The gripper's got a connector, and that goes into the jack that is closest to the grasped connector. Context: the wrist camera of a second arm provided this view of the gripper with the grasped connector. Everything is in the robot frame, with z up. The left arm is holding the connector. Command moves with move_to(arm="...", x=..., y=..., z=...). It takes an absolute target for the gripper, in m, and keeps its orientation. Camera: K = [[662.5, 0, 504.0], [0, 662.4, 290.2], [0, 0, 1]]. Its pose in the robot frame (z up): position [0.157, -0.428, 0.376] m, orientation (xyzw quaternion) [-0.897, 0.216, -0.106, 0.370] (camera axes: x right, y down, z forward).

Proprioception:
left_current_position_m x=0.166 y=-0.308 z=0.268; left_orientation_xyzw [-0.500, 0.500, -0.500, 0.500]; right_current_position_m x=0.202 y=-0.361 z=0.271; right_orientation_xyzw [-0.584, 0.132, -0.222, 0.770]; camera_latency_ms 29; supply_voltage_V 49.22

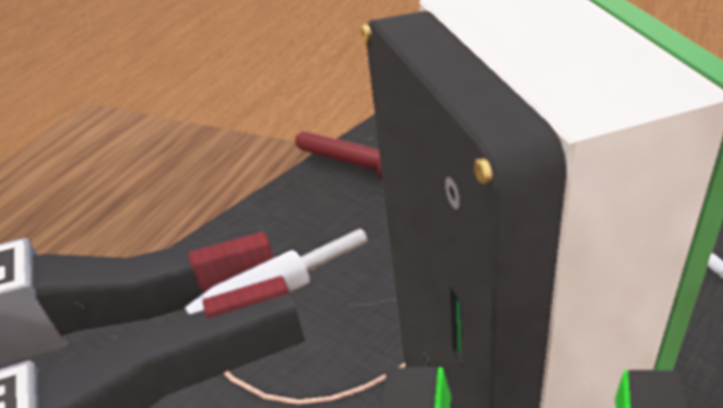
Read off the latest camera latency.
29 ms
